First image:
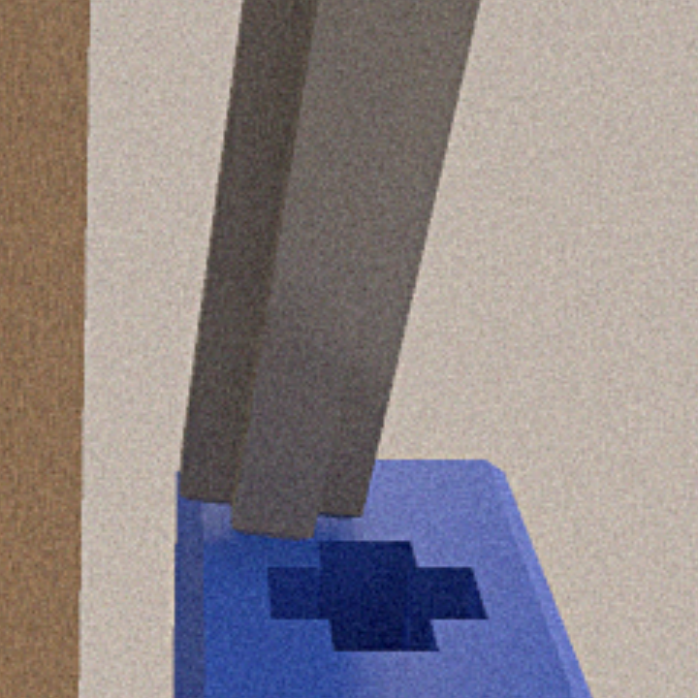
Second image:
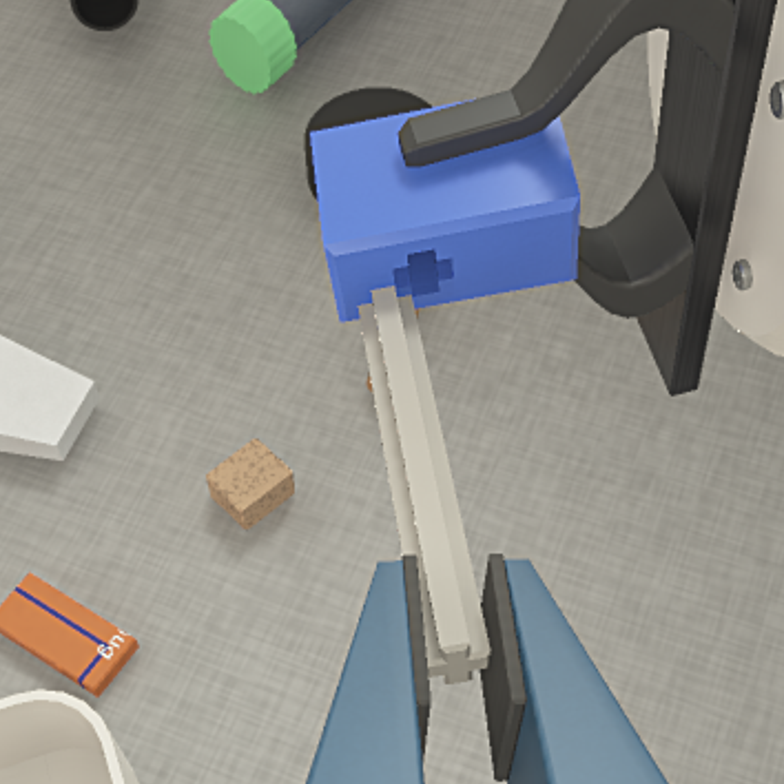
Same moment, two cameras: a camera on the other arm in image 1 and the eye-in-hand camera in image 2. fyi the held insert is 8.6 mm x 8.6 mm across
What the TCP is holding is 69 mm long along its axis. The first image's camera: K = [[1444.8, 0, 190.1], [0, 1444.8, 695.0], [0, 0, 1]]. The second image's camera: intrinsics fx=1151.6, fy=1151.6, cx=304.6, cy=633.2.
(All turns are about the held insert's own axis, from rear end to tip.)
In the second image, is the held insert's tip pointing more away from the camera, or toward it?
away
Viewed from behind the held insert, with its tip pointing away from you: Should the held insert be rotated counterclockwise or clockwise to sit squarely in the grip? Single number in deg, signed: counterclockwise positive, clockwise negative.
-9.1
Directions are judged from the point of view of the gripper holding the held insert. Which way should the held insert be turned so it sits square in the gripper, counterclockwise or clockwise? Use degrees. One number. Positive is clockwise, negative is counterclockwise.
9.1
